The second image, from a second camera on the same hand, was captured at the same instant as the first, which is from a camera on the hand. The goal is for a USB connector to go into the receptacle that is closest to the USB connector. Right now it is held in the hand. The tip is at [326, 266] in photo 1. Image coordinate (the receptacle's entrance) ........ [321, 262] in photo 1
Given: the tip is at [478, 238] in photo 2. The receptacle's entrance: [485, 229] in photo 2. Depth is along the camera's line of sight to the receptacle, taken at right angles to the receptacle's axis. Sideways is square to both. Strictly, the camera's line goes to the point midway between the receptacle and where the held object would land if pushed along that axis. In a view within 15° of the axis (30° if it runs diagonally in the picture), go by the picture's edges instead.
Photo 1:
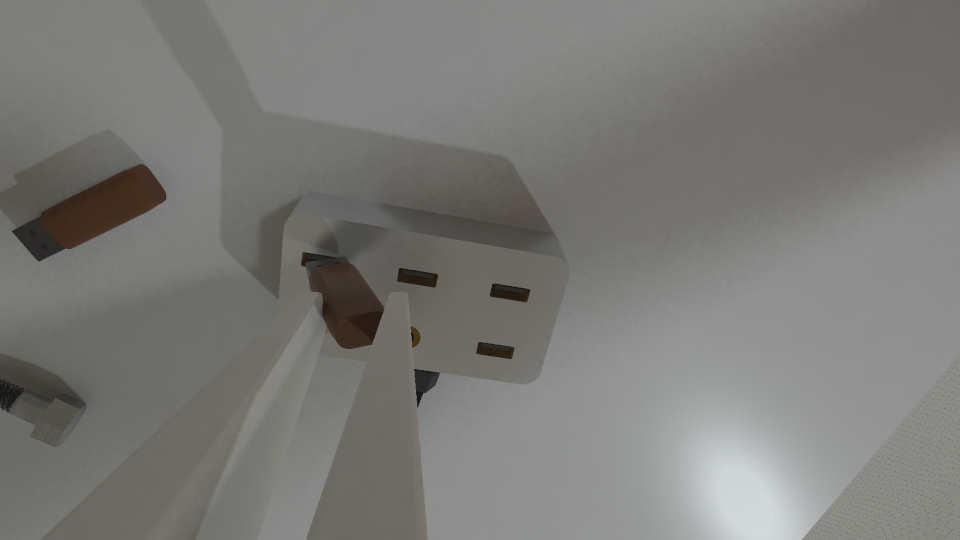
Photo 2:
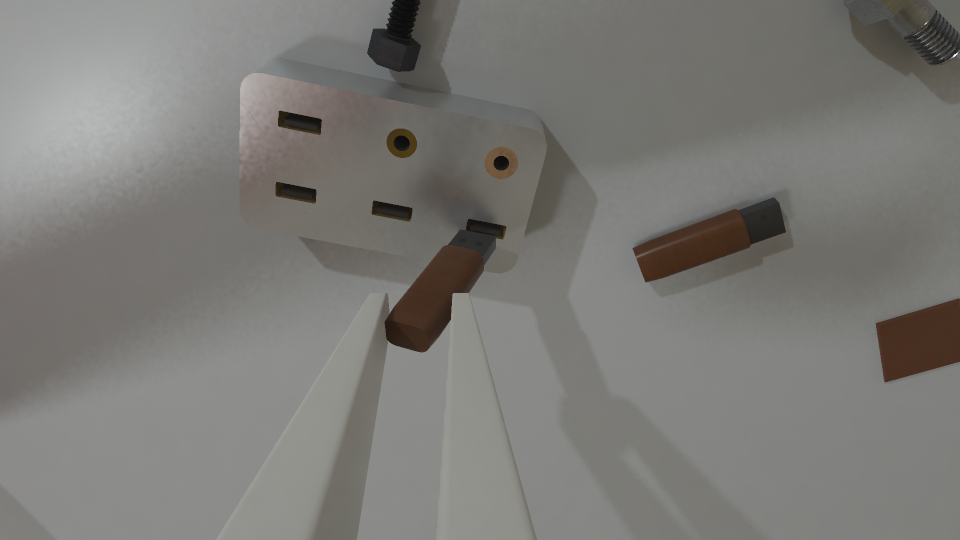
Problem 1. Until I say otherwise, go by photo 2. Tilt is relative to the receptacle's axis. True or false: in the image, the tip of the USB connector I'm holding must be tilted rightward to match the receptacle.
False
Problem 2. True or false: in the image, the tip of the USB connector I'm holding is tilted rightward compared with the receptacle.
True
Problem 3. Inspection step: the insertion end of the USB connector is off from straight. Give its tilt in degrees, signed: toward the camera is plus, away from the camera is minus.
7°
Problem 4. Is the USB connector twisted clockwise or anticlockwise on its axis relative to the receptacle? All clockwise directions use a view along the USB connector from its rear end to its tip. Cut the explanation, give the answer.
Anticlockwise
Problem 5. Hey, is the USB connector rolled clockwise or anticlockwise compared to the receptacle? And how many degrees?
Anticlockwise, 11°
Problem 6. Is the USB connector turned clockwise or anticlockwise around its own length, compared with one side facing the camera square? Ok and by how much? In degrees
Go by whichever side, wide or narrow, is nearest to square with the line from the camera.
Anticlockwise, 31°
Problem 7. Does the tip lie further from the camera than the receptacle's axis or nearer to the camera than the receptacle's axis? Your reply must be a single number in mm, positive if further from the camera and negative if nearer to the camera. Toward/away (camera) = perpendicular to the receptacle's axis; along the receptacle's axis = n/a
1
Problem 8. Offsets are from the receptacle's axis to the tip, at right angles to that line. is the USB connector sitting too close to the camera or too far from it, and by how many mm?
too far from the camera, 1 mm
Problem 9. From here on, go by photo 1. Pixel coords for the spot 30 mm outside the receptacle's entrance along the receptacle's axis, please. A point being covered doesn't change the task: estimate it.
[300, 310]
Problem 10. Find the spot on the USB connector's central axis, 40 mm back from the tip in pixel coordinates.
[355, 316]
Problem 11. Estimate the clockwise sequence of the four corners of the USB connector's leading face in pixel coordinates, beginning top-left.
[305, 261], [345, 256], [346, 270], [306, 276]
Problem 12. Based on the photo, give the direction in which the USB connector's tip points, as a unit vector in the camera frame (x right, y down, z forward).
[-0.38, -0.33, 0.86]
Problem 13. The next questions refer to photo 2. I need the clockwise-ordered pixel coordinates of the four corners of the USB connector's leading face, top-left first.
[460, 228], [496, 236], [496, 248], [460, 240]
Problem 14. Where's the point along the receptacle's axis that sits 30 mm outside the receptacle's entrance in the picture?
[484, 278]
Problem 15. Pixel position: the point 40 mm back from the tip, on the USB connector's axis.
[420, 316]
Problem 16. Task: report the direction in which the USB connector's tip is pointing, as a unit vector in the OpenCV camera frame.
[0.38, -0.56, 0.74]
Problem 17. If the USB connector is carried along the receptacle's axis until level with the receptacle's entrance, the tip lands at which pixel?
[478, 231]
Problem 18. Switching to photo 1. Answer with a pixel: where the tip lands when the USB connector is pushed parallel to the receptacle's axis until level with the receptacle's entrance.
[329, 259]
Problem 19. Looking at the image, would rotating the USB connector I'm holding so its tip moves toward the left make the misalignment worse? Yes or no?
Yes
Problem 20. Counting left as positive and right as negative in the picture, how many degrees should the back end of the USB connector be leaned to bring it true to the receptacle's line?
16°
